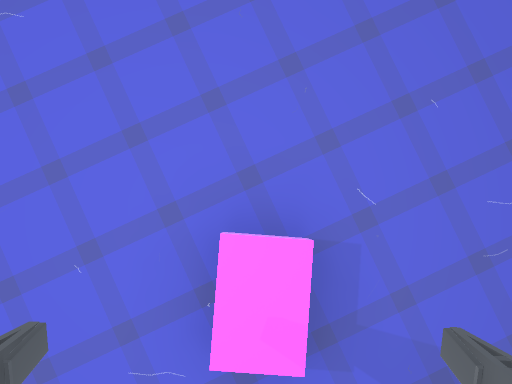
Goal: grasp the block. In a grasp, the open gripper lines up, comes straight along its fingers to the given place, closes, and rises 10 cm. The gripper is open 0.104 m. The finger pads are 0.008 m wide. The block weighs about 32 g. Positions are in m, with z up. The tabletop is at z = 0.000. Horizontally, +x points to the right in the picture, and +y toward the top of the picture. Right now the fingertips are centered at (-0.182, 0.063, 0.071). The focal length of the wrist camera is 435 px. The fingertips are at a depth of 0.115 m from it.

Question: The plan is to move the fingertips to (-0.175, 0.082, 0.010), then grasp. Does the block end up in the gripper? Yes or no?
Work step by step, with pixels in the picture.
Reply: Open fingertips: (136, 246) and (390, 250)
Their height above the table: 0.010 m
Way in: clear.
The fingers overlap it by 0.011 m from their tips.
Width at the pads: 0.036 m
Once gripped, the pads press on it head-on.
Weight: about 32 g
Center of mass: (261, 300)
The pads can hold that.
Answer: Yes

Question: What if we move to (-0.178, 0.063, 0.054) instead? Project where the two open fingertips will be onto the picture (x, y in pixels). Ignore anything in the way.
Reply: (89, 320) and (431, 325)

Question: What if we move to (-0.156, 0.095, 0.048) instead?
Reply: (166, 213) and (487, 218)

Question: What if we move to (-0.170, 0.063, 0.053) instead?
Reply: (115, 319) and (453, 324)

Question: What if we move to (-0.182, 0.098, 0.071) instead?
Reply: (51, 202) and (437, 209)

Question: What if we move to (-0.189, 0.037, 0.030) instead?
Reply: (80, 378) and (372, 381)
